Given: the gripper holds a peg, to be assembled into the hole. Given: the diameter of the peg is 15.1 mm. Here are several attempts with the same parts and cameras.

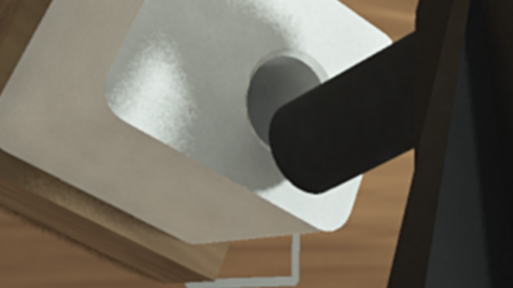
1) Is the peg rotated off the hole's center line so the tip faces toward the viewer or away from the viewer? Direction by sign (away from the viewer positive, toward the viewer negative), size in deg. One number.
-10
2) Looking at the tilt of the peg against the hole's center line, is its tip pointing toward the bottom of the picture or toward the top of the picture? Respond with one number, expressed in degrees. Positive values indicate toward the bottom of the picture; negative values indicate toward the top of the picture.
13
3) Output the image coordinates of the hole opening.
(291,102)

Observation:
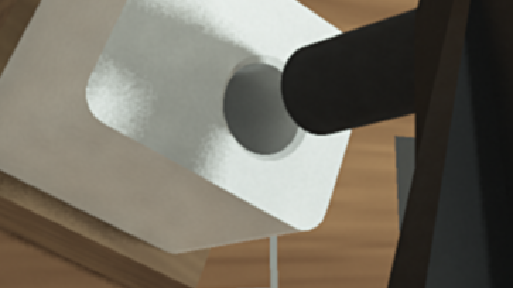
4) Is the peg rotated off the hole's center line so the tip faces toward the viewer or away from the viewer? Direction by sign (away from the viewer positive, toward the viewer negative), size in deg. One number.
0
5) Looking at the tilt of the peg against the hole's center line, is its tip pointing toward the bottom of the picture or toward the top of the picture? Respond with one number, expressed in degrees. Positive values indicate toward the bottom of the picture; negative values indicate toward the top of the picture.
-1
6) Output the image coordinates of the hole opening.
(267,107)

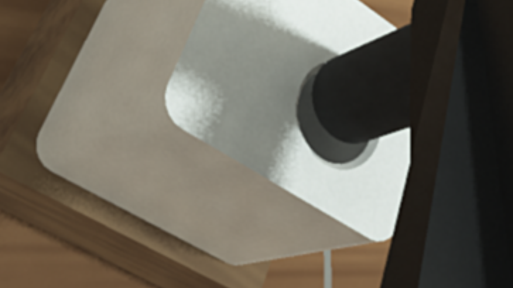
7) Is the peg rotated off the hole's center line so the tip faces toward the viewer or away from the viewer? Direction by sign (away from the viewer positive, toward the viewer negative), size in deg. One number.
8
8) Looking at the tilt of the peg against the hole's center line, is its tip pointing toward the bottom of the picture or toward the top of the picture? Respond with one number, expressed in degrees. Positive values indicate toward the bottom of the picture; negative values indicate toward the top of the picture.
2
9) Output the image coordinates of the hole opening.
(340,114)

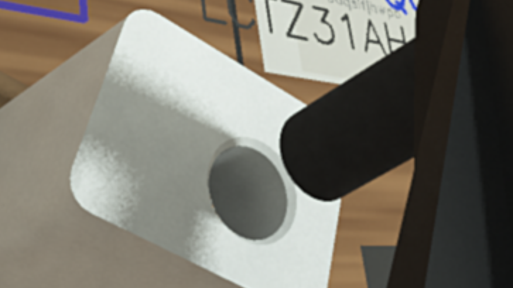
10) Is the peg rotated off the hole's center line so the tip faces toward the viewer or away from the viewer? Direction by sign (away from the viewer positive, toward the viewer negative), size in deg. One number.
0
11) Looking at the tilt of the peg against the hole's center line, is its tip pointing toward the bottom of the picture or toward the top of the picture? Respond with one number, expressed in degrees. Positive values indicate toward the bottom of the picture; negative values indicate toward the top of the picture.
2
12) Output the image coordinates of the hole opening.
(253,189)

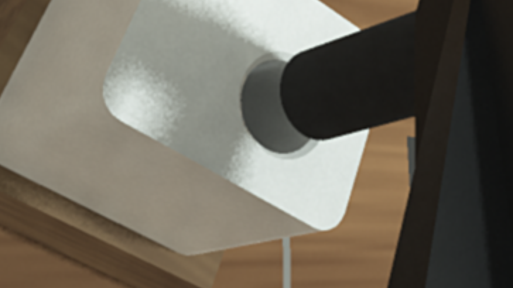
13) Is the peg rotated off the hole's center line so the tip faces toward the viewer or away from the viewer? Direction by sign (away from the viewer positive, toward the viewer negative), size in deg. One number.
0
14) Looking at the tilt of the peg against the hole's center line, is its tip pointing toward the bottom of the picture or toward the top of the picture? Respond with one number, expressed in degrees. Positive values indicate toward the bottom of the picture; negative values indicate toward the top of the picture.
0
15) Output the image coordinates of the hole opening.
(284,104)

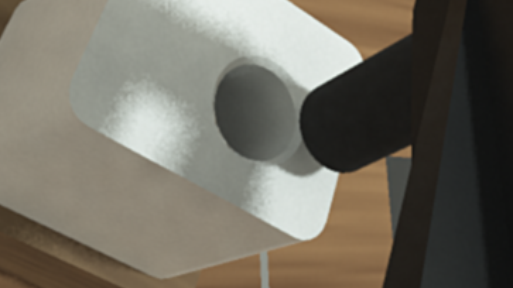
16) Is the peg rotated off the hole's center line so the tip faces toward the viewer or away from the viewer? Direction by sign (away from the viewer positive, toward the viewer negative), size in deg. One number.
4
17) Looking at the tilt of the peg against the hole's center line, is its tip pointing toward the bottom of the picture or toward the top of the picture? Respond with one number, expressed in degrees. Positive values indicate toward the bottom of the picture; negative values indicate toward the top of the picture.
5
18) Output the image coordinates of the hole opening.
(260,110)

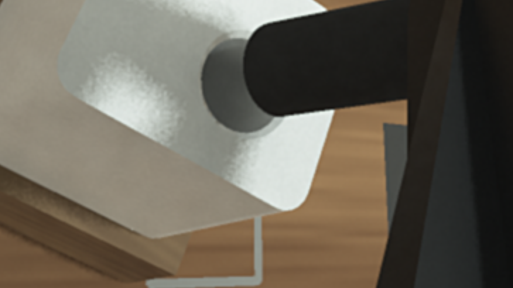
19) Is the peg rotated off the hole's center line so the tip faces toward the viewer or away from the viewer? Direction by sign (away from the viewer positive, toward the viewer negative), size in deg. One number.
-8
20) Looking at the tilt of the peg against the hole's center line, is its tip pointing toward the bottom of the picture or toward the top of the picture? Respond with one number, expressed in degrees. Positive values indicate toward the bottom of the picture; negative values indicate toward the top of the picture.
-7
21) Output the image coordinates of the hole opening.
(246,83)

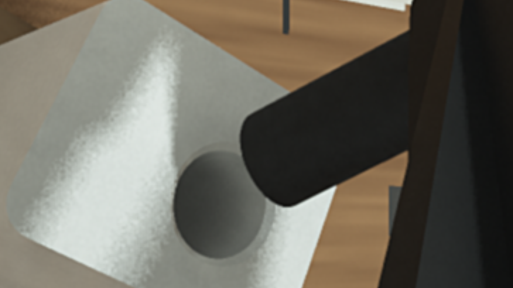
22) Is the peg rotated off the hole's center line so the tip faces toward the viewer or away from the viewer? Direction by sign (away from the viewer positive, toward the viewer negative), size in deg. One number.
-21
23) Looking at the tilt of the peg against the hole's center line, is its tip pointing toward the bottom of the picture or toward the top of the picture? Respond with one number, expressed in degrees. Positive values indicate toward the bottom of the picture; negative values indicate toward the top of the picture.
15
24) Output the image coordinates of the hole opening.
(224,203)
